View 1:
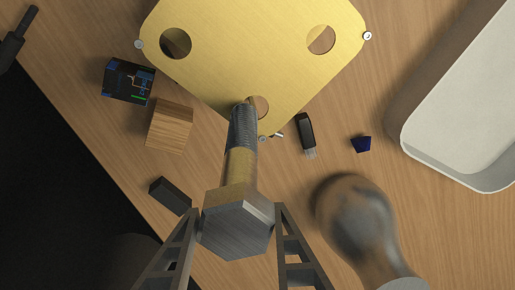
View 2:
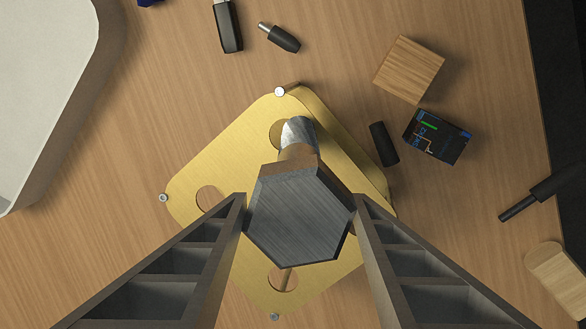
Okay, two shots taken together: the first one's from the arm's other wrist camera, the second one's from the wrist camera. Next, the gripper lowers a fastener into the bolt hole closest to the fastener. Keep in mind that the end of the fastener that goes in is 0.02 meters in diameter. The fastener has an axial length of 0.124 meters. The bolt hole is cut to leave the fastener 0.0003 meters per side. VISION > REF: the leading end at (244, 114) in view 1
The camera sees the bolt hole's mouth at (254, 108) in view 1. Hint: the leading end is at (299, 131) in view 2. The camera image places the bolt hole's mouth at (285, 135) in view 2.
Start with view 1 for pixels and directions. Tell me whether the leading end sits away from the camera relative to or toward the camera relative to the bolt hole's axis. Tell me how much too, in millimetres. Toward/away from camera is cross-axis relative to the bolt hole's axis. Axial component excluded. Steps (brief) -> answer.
View 1: leading end at (244, 114), bolt hole at (254, 108)
View 2: leading end at (299, 131), bolt hole at (285, 135)
Let g be the gap along the axis, d the offset away from view 1's camera, and s the offset to the right in view 1
s ≈ -8.7 mm
In view 1 it looks 2.3 mm out along the axis: 0.44 g + 0.9 d + 0.03 s = 2.3
In view 2 it looks -7.0 mm out along the axis: 0.24 g - 0.64 d + 0.73 s = -7.0
Solving: g = 2.1 mm, d = 1.8 mm
Answer: 1.8 mm away
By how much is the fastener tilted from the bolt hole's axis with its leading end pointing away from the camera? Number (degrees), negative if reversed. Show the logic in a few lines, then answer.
Leading end at (244, 114)
50 mm back along its center line: (241, 148)
If it were straight, that would be at (252, 150)
The difference has a component of 4.4 px toward the camera
At about 1.4 px/mm, that's 4.4 / 1.4 = 3.1 mm
Its back end leans asin(3.1 / 50) = 4° that way, so its leading end points away from the camera
Answer: 4
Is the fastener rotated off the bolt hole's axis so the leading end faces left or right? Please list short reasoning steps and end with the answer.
Leading end at (244, 114)
50 mm back along its center line: (241, 148)
If it were straight, that would be at (252, 150)
The difference has a component of 9.9 px left
At about 1.65 px/mm, that's 9.9 / 1.65 = 6.0 mm
Its back end leans asin(6.0 / 50) = 7° that way, so its leading end points right
Answer: right
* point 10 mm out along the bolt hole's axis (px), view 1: (256, 114)
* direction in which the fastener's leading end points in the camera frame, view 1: [0.00, -0.48, 0.87]
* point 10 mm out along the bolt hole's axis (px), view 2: (283, 138)
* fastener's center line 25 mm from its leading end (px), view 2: (299, 141)
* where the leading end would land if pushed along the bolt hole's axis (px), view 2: (299, 131)
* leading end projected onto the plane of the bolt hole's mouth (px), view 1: (243, 113)
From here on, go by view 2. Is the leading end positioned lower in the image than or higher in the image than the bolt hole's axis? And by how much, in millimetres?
2.9 mm higher
